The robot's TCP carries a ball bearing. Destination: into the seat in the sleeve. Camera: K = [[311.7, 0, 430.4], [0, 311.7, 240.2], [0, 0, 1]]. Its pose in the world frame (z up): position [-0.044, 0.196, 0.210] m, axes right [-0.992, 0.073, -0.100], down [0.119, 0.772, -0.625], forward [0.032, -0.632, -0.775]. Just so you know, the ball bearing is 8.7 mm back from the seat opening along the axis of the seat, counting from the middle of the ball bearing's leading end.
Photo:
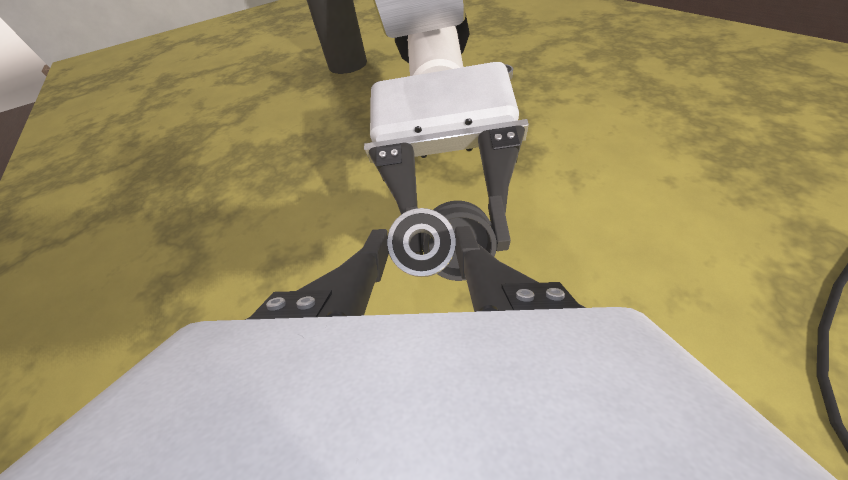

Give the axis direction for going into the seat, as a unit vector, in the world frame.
[0.00, -0.86, -0.52]
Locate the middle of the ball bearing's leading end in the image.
(422, 244)
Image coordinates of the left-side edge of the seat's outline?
(428, 251)
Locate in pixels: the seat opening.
(459, 248)
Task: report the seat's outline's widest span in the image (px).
63 px
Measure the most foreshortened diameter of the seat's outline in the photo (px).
58 px
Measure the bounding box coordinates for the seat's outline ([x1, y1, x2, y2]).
[428, 218, 491, 276]
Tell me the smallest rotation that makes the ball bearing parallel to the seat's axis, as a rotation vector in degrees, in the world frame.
[-28, 2, -3]
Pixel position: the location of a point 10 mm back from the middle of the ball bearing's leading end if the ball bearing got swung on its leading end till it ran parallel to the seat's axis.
(421, 251)
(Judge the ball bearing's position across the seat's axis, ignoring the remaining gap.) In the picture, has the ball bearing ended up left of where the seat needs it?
Yes
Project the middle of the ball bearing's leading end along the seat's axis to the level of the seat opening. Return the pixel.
(422, 239)
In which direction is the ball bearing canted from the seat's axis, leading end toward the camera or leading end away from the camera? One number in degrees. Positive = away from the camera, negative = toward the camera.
28
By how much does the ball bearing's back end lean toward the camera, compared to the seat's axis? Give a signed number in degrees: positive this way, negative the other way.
28
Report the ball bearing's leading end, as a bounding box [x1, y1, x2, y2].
[389, 213, 454, 277]
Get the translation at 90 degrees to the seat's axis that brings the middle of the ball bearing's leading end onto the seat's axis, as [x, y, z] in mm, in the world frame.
[-19.8, 4.1, -6.7]
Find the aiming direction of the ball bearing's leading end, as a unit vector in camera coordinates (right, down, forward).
[0.00, 0.14, 0.99]
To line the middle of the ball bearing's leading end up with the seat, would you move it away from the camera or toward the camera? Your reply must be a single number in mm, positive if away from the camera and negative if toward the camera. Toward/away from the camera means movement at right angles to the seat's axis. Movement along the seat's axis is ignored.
7.9
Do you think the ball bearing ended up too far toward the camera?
Yes
